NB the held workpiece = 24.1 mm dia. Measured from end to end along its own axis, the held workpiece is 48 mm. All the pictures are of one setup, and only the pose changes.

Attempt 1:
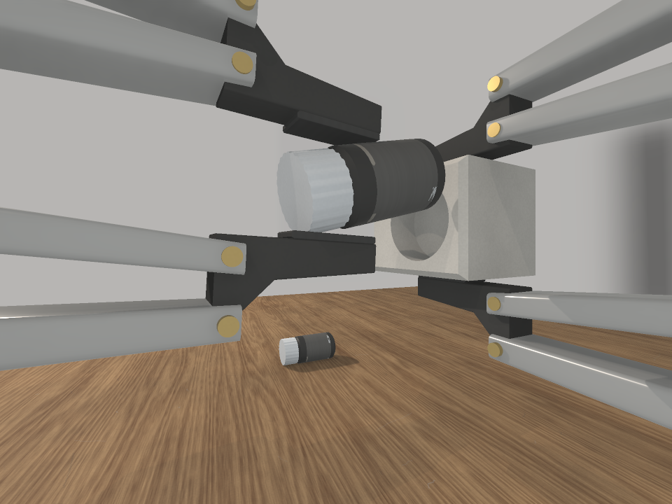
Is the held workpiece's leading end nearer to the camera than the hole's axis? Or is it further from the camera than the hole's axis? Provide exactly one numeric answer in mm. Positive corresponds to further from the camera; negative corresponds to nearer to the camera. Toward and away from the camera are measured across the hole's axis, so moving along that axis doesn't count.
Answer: -8.4
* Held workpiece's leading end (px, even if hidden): (421, 174)
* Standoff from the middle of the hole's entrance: 9.2 mm

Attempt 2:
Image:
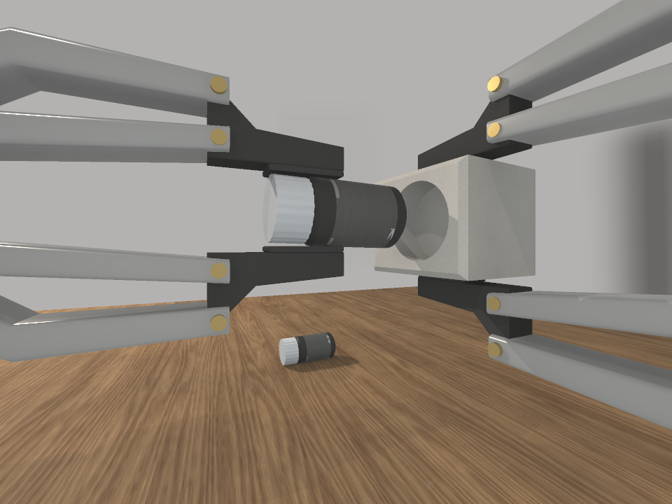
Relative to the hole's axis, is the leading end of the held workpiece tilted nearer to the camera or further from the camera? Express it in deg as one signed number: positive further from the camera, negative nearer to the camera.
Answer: -6
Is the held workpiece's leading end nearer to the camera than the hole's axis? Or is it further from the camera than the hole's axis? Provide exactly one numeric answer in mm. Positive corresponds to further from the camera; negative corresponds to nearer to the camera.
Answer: 5.7
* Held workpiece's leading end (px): (391, 217)
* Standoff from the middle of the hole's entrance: 8.0 mm

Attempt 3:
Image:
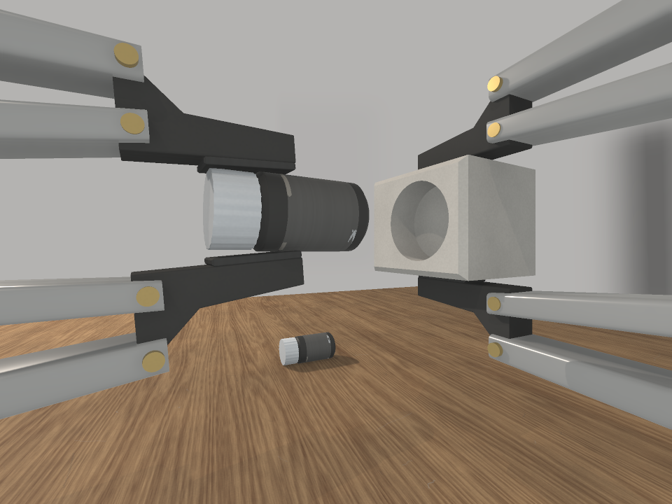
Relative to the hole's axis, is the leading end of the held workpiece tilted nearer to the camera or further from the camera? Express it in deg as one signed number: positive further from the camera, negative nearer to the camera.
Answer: 0
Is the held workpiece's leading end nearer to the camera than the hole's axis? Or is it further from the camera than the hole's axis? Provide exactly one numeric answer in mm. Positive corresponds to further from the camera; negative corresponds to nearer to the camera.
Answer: 3.2
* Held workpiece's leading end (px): (352, 217)
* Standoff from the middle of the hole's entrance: 27.7 mm

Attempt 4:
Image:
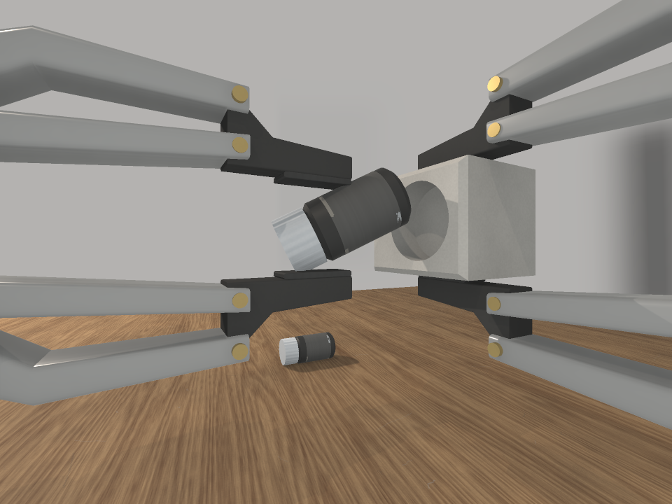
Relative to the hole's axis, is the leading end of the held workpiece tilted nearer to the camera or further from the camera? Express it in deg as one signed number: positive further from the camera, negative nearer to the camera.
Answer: -18
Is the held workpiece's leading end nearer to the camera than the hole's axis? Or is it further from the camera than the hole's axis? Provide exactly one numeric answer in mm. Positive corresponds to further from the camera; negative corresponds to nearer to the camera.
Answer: 5.4
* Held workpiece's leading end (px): (396, 194)
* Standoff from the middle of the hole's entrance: 6.8 mm

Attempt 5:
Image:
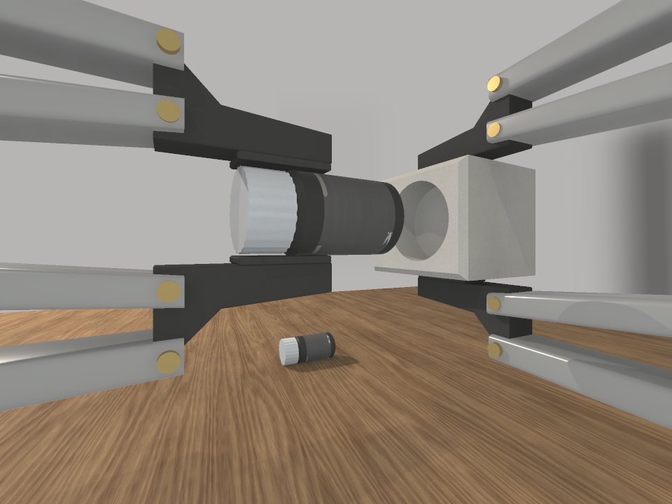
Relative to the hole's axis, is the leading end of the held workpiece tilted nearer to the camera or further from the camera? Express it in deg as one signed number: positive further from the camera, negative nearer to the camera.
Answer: 0
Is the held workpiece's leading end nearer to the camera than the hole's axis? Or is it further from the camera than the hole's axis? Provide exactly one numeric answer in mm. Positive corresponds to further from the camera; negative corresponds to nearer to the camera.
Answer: -6.9
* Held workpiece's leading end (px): (384, 218)
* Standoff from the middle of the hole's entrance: 21.5 mm

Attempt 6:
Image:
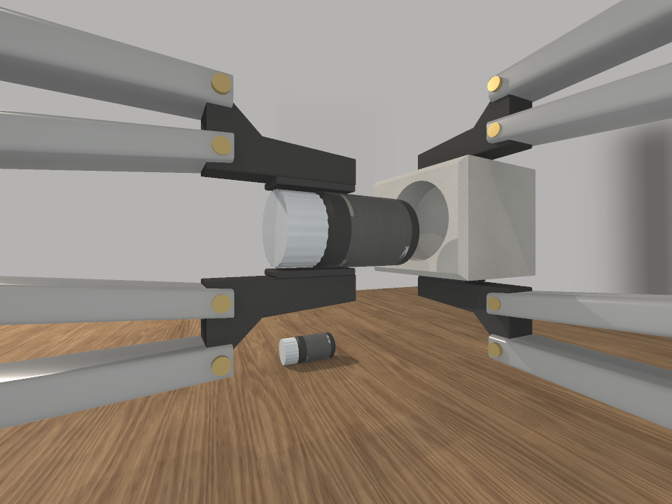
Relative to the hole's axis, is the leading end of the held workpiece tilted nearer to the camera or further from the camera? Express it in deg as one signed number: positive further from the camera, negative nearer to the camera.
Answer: 1
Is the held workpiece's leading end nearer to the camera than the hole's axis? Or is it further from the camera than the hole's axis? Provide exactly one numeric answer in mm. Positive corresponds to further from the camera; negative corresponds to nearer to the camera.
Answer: -2.4
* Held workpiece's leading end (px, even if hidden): (399, 232)
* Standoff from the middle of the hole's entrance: 10.4 mm

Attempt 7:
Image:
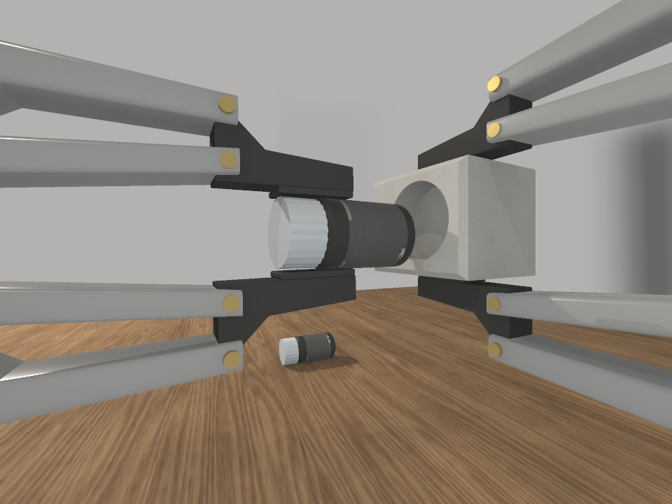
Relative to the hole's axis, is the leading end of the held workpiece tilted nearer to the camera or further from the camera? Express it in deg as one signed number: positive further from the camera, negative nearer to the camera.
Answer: -1
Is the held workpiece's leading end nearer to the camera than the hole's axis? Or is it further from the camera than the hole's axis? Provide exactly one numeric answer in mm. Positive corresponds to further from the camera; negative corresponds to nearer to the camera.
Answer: 2.8
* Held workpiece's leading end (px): (397, 235)
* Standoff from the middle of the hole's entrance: 6.9 mm

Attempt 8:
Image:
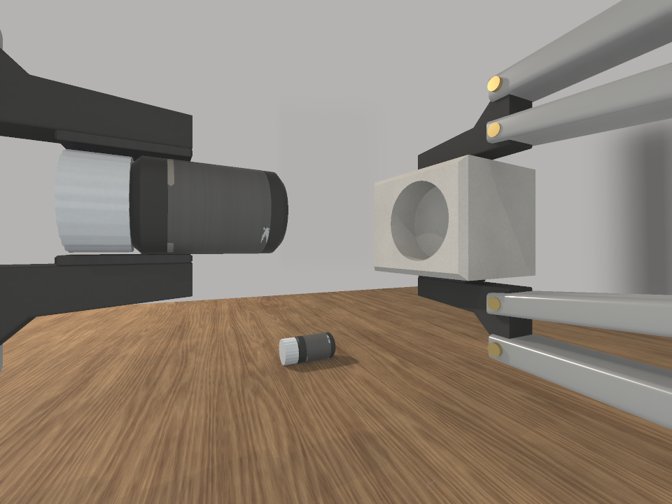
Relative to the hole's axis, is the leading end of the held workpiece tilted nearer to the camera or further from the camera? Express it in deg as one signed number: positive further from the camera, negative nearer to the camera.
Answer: 0
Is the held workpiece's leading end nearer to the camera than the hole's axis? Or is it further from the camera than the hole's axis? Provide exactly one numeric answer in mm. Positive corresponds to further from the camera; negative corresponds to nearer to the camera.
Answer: 0.0
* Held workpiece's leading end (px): (276, 213)
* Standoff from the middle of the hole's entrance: 57.1 mm
